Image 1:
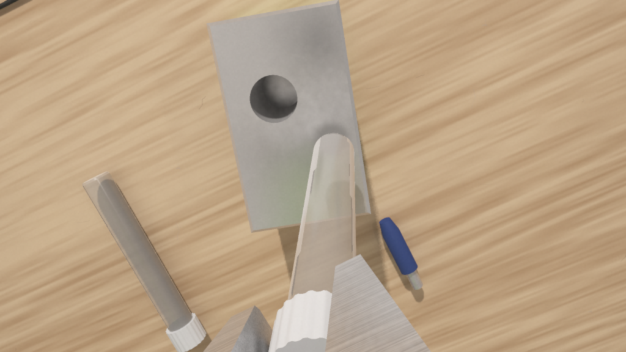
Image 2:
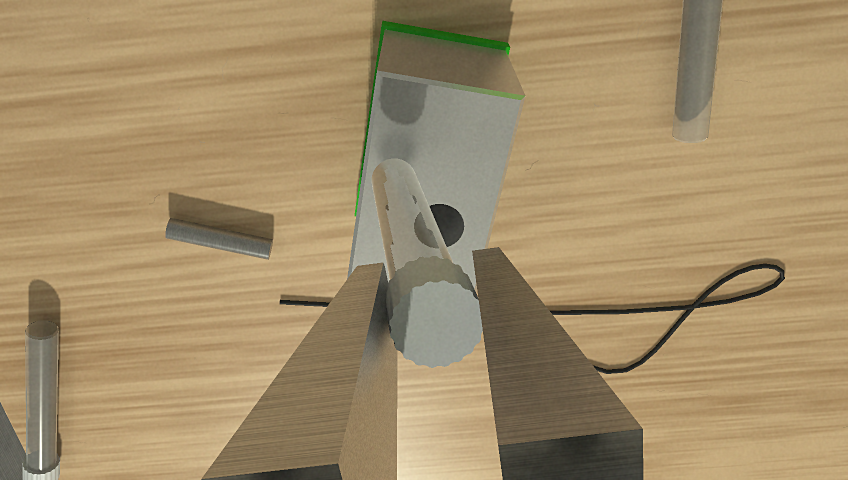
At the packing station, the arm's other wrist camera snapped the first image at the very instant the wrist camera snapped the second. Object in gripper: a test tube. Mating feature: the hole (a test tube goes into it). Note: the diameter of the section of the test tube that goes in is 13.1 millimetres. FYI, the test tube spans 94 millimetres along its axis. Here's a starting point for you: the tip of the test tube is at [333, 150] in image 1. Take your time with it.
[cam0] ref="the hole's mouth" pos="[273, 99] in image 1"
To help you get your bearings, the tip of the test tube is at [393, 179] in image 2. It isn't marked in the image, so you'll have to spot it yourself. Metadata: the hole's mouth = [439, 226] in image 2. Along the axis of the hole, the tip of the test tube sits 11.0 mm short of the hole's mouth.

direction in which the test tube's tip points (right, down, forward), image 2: [-0.12, -0.34, 0.93]
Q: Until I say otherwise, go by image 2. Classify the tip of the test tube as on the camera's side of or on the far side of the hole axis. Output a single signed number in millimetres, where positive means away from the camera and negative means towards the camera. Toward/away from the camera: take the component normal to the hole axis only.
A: -21.3
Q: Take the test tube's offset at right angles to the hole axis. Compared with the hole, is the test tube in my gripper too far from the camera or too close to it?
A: It's too close to the camera.
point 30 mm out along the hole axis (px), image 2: [441, 275]
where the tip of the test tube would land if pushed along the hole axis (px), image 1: [332, 144]
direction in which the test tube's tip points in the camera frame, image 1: [0.07, -0.42, 0.90]
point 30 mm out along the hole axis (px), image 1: [264, 110]
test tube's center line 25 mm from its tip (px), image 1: [331, 184]
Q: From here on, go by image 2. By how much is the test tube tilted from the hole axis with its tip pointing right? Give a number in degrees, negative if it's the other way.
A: -6
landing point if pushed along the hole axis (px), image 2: [394, 164]
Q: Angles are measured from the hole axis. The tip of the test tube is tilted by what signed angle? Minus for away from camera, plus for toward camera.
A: -9°
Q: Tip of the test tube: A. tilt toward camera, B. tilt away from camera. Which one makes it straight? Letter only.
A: A
